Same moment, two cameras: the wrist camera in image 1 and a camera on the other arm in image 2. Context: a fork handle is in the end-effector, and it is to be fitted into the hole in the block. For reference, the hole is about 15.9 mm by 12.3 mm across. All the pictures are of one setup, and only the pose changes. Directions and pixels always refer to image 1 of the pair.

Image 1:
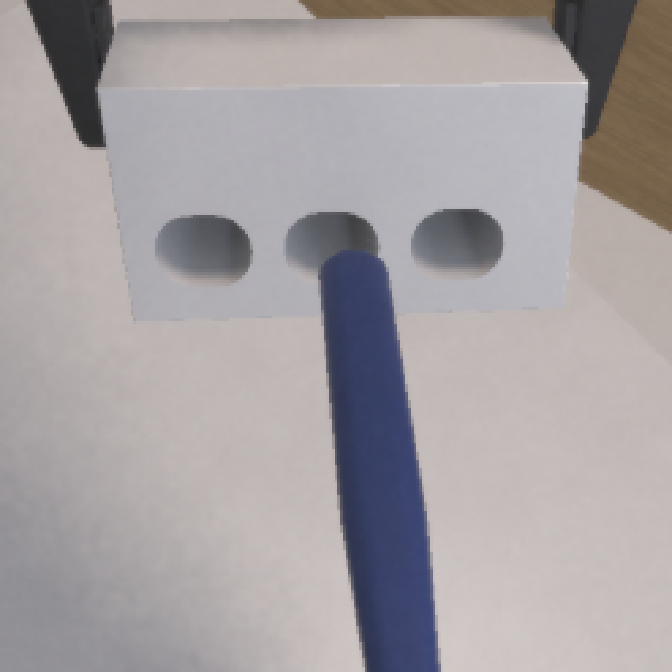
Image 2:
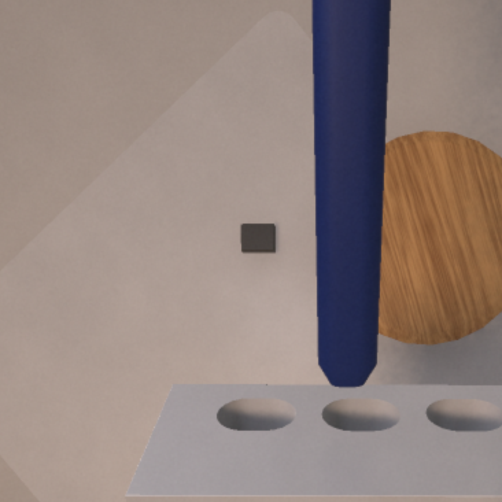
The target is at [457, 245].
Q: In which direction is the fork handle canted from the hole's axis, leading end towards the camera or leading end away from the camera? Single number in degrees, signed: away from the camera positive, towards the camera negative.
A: -7
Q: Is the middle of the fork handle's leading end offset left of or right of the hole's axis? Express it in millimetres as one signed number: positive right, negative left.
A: -17
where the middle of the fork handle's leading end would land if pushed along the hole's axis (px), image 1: [349, 242]
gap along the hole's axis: 8 mm

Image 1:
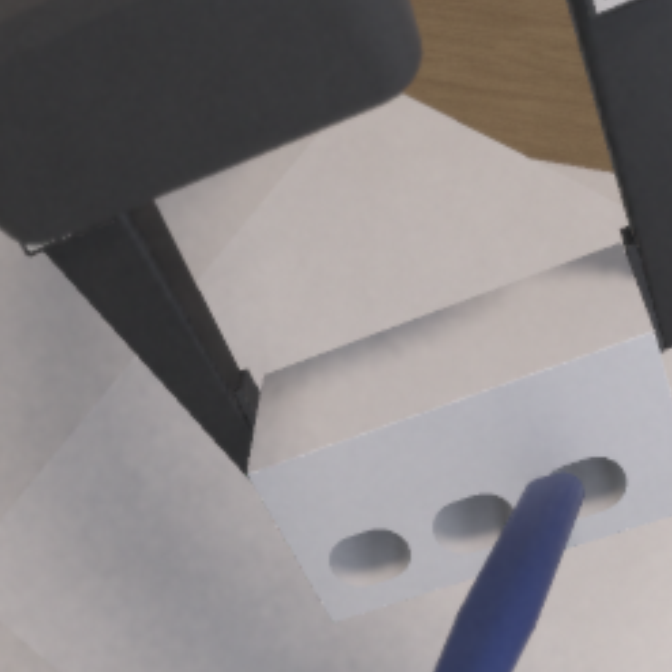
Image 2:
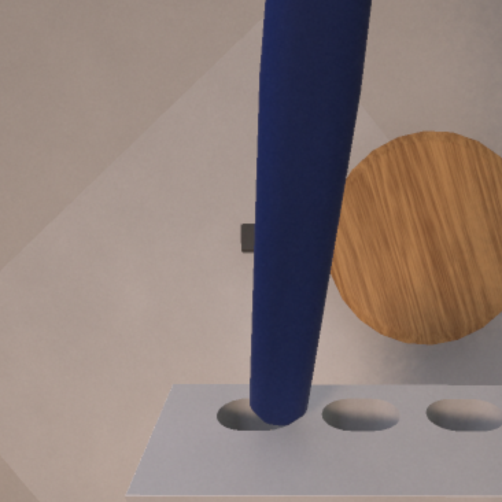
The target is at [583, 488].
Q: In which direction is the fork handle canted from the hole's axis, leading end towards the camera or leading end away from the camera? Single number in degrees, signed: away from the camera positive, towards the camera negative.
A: 20
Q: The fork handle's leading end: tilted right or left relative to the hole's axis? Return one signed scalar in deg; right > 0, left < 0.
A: 10
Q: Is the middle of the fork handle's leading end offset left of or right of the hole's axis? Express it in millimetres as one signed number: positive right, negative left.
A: -5
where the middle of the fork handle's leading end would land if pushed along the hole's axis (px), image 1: [555, 485]
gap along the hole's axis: 1 mm

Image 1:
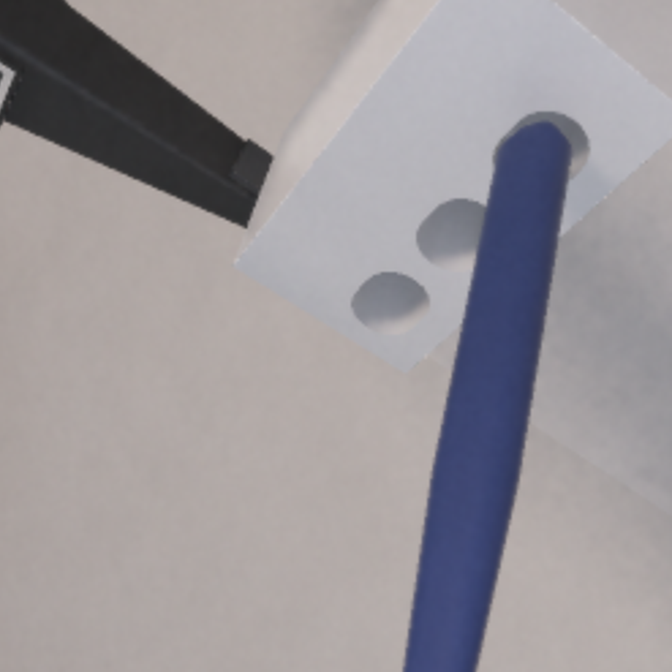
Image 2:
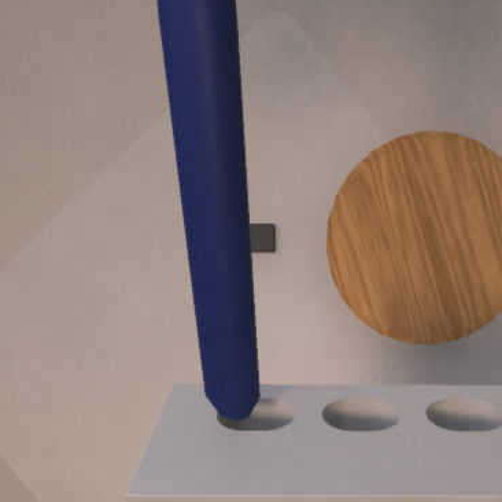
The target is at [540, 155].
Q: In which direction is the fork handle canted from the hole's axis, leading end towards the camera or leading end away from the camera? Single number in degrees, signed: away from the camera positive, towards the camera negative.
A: -2
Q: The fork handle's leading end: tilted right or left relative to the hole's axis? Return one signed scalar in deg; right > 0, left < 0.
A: -1
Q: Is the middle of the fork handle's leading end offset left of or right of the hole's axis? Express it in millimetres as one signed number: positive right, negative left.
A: -1
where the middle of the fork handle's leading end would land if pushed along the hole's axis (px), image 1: [540, 126]
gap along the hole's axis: 2 mm

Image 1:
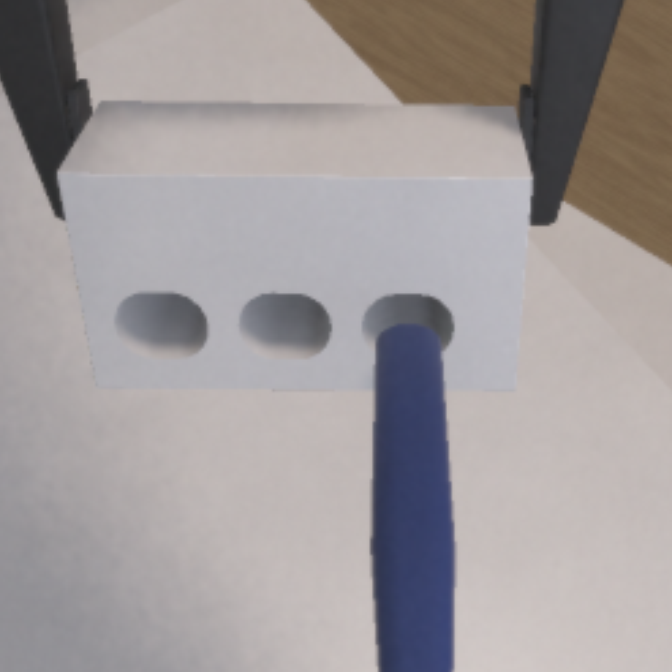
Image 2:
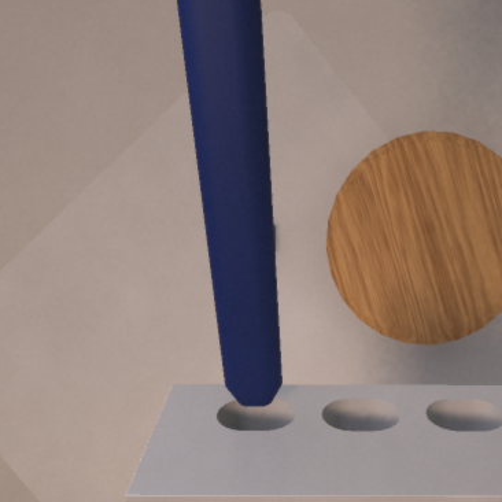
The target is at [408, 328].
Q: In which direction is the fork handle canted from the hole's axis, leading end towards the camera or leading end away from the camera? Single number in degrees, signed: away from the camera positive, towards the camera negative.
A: 0
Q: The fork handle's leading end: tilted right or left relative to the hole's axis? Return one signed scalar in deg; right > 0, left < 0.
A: 0
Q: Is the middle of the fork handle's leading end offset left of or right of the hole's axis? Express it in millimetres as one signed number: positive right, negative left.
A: 0
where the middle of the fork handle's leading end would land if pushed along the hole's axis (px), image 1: [408, 328]
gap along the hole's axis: 3 mm

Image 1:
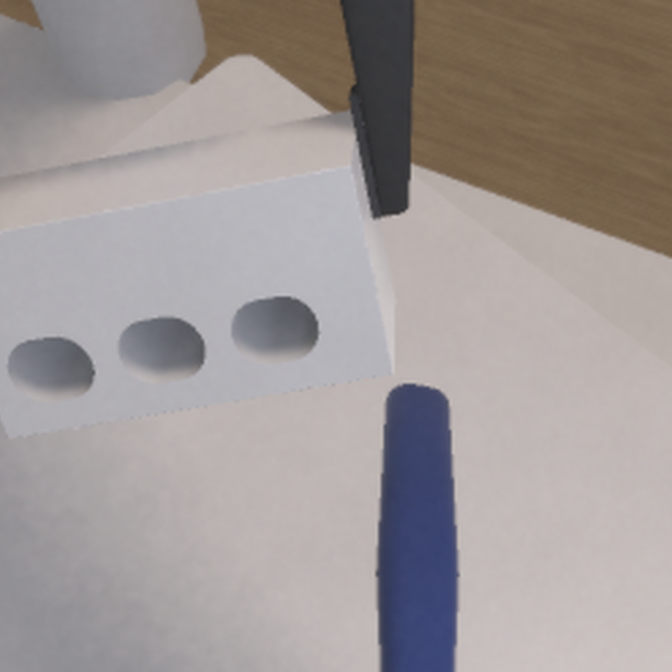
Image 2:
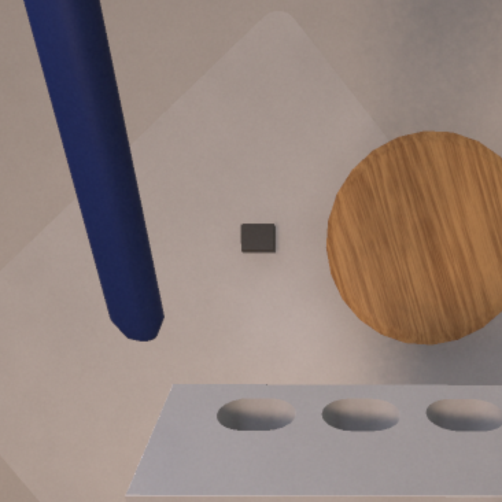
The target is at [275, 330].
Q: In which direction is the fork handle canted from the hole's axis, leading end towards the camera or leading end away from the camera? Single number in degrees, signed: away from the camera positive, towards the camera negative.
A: 3
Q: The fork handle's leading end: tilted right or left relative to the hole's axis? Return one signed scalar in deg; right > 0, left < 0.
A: 1
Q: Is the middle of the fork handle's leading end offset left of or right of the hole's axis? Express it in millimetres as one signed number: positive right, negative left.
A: 26
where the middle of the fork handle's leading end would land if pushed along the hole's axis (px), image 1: [416, 369]
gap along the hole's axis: 11 mm

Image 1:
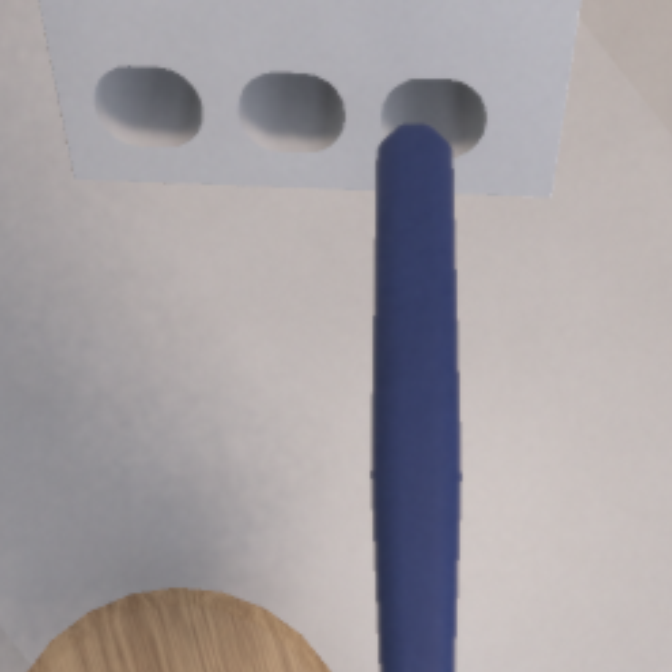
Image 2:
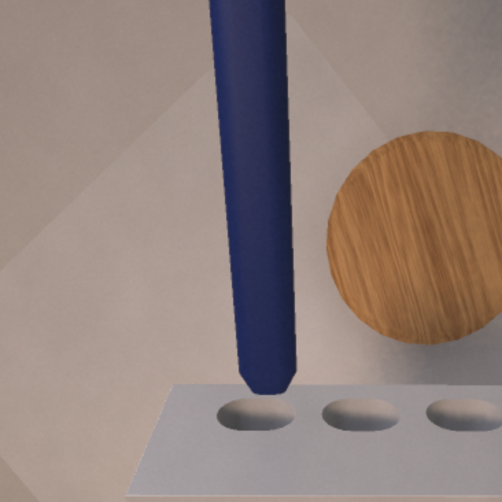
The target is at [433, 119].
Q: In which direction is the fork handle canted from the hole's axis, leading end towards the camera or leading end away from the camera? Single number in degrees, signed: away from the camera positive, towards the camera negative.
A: -10
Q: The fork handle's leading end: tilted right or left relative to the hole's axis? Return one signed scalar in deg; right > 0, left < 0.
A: 0
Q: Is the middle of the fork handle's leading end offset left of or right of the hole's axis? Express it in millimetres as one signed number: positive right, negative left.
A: -3
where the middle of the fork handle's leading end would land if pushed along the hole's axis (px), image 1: [414, 118]
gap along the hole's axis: 5 mm
